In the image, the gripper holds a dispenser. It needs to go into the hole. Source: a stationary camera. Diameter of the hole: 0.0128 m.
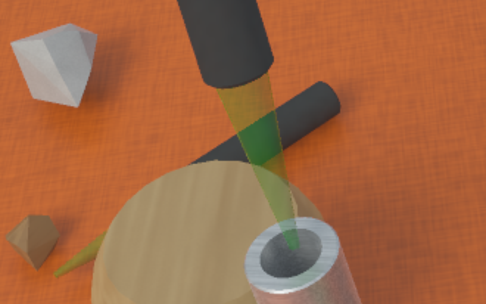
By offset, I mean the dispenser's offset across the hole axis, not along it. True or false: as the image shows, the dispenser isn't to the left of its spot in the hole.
True
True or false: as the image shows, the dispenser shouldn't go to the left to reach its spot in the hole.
False
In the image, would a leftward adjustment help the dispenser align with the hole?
Yes
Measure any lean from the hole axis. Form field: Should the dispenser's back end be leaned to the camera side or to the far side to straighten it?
The back end should be leaned 15° to the camera side.
